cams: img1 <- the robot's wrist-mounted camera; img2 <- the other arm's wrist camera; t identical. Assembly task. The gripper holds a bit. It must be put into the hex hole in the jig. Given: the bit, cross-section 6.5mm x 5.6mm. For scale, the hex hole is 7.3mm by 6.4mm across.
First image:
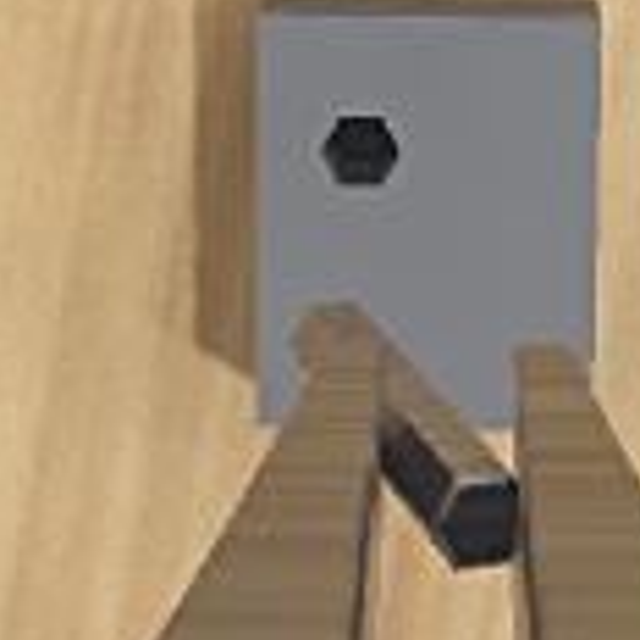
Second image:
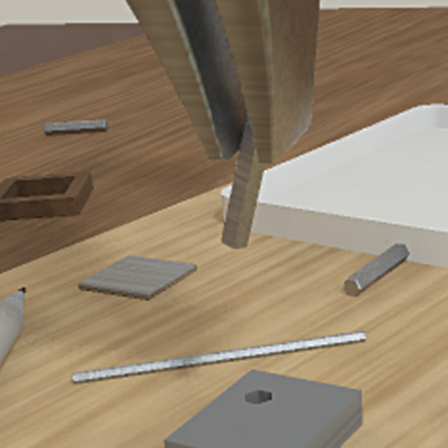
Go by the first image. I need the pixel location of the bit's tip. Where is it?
(330, 339)

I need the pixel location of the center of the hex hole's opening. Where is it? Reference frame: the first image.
(360, 152)

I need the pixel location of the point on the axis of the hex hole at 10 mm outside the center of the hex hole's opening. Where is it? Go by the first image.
(355, 185)

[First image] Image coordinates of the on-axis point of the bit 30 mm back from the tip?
(465, 501)

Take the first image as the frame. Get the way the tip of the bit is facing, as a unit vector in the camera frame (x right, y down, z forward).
[-0.32, -0.11, 0.94]

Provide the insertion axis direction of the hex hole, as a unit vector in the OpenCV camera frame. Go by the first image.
[0.00, -0.14, 0.99]

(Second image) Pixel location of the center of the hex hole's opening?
(258, 397)

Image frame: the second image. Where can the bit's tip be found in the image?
(234, 242)

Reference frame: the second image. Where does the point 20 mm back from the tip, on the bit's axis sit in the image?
(252, 154)

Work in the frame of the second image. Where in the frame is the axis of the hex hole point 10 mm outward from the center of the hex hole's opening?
(254, 358)

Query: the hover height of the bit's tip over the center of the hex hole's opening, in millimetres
39 mm

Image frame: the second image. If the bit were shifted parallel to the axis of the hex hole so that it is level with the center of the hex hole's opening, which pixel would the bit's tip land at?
(250, 401)

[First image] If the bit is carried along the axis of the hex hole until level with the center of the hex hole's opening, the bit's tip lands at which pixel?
(355, 182)

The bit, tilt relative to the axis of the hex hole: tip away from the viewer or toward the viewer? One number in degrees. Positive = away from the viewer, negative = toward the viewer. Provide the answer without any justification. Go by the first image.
4.6

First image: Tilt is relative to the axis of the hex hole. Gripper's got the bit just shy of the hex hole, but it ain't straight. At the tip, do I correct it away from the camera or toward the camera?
Toward

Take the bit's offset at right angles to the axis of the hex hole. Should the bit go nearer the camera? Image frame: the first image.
Yes

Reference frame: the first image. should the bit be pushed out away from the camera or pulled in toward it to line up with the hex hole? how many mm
pulled in toward the camera, 3 mm

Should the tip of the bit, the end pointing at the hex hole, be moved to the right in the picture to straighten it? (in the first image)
Yes

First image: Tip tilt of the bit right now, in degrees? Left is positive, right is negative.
+18.2°

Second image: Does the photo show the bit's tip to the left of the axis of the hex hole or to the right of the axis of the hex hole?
Left
